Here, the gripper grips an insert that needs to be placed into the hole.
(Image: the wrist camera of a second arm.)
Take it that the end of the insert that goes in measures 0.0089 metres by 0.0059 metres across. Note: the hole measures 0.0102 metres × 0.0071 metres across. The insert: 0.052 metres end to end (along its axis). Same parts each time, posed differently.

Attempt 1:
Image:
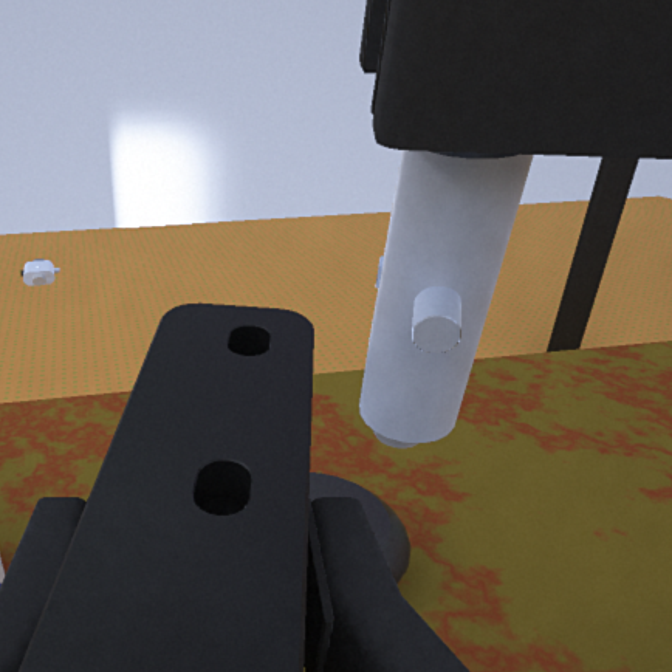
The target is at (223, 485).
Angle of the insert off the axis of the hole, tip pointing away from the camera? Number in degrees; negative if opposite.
+5
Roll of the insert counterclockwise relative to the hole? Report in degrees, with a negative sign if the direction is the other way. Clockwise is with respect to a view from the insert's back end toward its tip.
-7

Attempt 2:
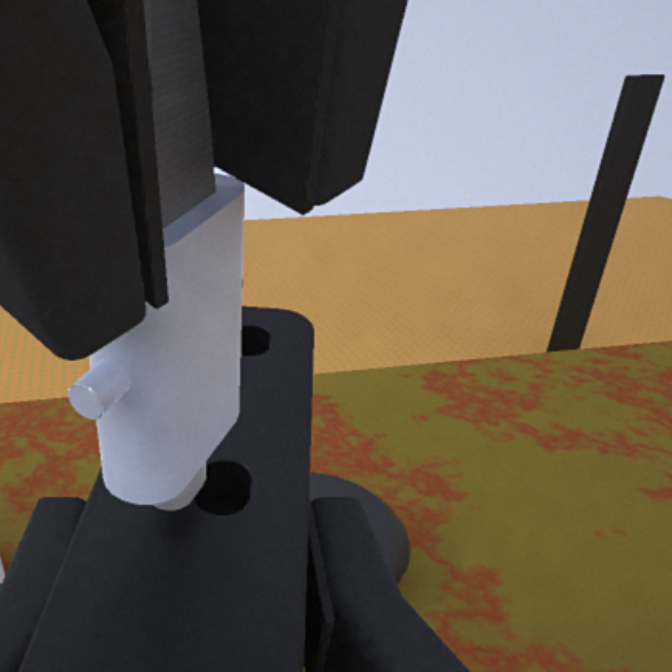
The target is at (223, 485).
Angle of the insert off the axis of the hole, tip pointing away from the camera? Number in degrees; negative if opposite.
0
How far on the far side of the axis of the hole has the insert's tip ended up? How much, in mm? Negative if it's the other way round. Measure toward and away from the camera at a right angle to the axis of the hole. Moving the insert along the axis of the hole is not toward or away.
-3.0
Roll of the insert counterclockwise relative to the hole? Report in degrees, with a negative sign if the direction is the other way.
-19
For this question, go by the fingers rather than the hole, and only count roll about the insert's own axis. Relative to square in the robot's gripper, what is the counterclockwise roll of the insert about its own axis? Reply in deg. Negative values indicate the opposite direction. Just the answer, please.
+21

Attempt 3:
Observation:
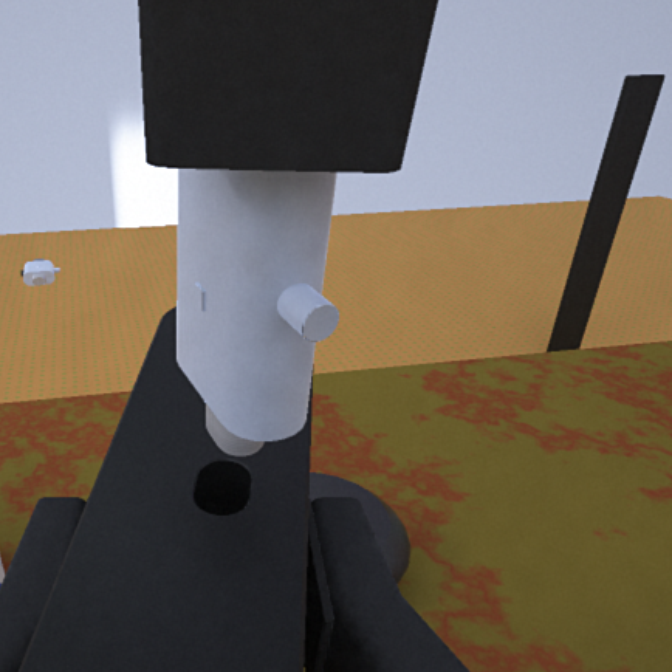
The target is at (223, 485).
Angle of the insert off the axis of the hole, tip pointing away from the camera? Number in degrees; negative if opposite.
-1
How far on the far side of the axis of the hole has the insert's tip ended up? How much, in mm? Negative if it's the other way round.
+1.1
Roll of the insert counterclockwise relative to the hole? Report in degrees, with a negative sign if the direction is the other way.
+32
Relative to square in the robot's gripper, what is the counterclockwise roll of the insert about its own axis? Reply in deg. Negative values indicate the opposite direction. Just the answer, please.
+26

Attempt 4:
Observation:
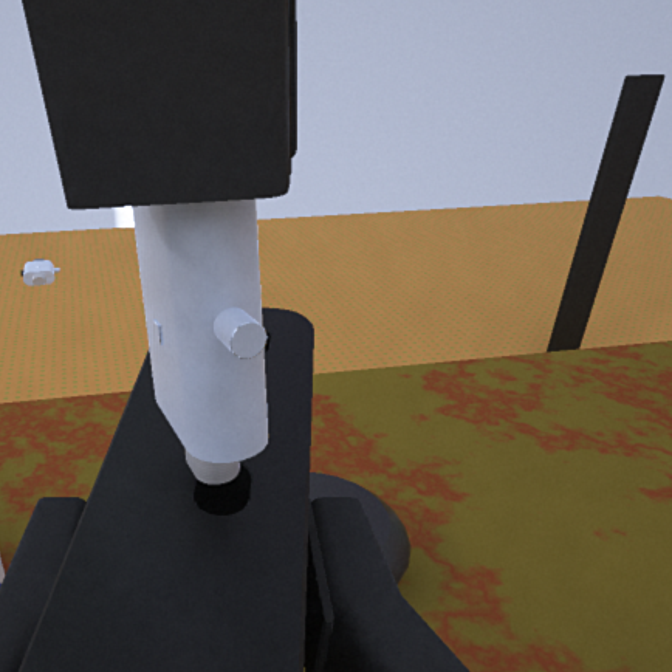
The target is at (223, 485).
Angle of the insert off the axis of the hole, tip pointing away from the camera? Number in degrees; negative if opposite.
-8
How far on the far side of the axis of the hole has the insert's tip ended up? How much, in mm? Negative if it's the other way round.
+1.0
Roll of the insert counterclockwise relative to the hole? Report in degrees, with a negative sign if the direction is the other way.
+28
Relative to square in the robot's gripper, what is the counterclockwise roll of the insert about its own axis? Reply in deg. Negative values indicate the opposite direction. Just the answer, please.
+28

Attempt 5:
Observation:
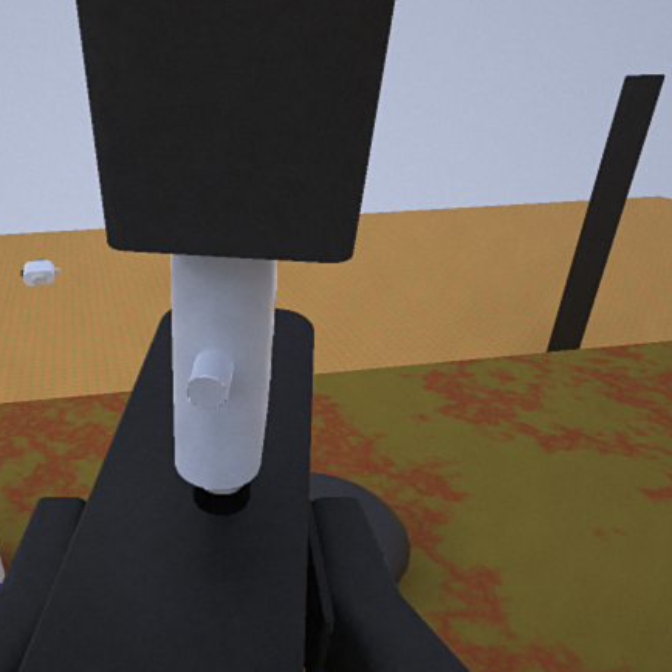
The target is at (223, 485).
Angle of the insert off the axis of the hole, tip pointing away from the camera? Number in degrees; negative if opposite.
0
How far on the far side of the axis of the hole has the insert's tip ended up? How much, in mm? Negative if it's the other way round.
0.0
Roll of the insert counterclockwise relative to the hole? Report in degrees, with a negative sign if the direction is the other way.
0
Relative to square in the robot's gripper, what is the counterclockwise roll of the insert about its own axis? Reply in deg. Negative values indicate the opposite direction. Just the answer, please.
0

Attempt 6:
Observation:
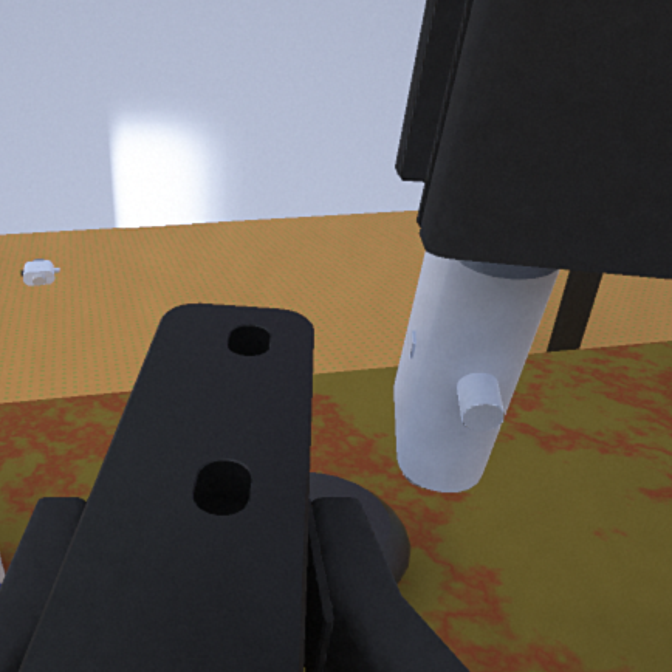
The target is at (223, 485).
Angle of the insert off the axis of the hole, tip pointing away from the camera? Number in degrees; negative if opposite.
+6
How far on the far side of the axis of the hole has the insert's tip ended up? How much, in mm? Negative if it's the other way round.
+10.1
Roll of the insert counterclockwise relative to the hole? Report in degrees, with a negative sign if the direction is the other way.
-2
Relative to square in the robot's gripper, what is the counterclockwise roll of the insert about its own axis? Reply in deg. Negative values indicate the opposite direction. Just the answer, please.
0

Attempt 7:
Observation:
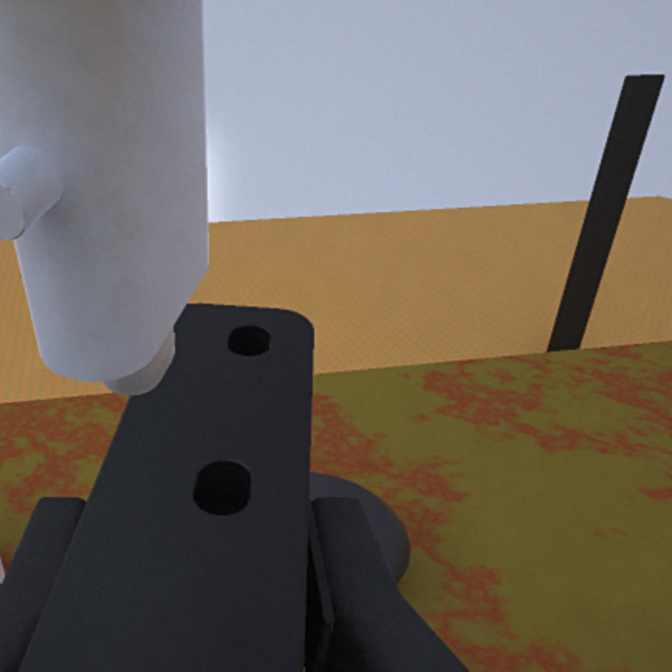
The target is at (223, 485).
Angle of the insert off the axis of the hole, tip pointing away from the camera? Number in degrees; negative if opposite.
+6
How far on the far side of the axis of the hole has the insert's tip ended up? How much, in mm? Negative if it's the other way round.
-8.7
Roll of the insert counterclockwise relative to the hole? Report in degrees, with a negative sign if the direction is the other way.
-10
